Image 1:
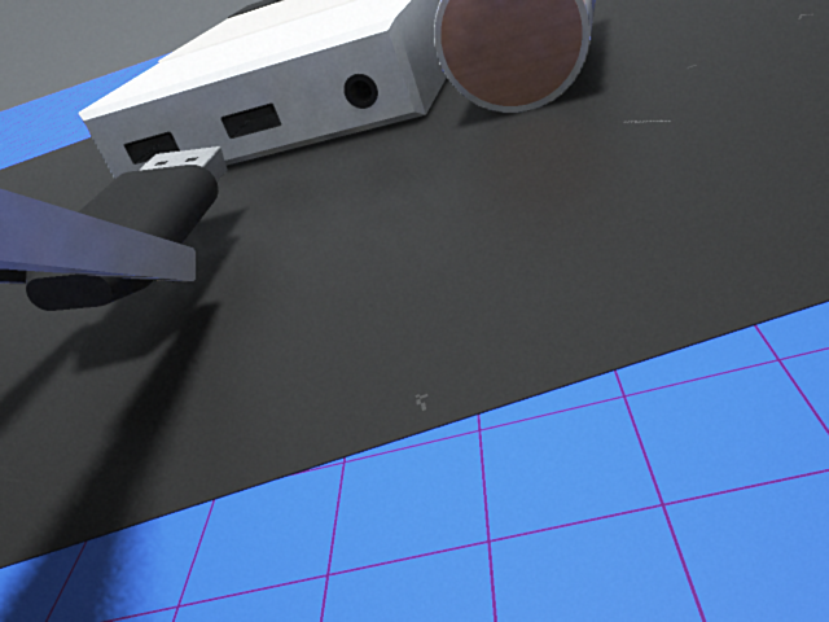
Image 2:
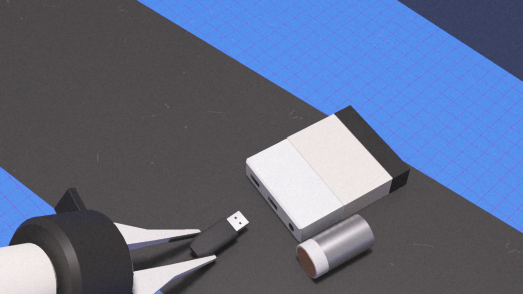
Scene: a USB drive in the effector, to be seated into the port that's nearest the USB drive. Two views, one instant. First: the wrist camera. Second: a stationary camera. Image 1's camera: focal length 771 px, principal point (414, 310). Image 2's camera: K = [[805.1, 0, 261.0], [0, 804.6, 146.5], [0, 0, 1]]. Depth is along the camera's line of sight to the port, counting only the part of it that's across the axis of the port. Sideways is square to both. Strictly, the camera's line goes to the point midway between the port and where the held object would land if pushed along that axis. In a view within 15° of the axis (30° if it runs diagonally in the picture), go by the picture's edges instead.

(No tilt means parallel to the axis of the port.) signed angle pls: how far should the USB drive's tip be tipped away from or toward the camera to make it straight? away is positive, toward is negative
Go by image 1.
-7°
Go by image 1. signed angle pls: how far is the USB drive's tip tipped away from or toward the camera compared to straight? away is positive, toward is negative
+7°
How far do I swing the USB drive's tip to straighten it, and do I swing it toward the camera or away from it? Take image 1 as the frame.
7°, toward the camera
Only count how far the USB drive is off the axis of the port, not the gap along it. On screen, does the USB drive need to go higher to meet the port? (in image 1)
No
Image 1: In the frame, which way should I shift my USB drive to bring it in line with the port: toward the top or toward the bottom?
bottom
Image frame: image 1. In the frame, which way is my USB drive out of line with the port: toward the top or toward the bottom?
top
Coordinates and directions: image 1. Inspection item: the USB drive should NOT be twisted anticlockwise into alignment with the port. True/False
False
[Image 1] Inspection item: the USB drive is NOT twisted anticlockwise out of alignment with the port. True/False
True
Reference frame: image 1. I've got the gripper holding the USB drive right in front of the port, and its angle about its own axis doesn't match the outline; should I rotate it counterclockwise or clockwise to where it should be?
Rotate it 9° counterclockwise.
